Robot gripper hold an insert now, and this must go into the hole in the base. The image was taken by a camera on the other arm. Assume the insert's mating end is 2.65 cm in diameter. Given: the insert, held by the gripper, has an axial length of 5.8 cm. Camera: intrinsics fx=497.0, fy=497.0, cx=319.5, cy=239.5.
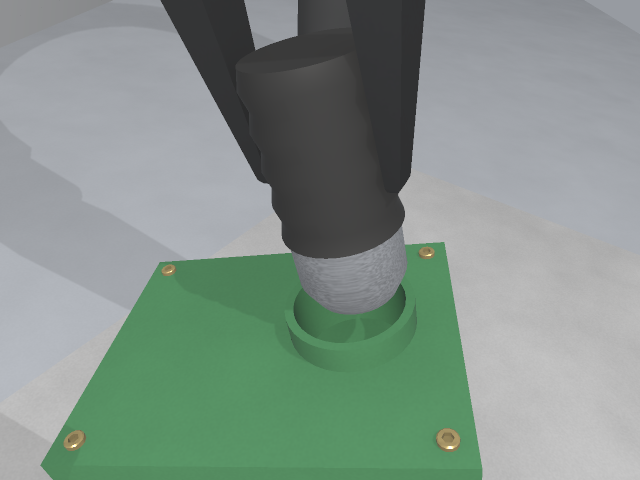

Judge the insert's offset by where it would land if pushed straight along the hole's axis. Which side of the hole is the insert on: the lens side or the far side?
the far side
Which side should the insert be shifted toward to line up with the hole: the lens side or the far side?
the lens side
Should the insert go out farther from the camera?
No
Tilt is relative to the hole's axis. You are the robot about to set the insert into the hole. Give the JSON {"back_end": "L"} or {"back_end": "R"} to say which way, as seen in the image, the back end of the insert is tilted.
{"back_end": "L"}
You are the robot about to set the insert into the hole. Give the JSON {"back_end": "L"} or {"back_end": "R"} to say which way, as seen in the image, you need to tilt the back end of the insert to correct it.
{"back_end": "R"}
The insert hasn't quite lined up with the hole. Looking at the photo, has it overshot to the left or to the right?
It has overshot to the right.
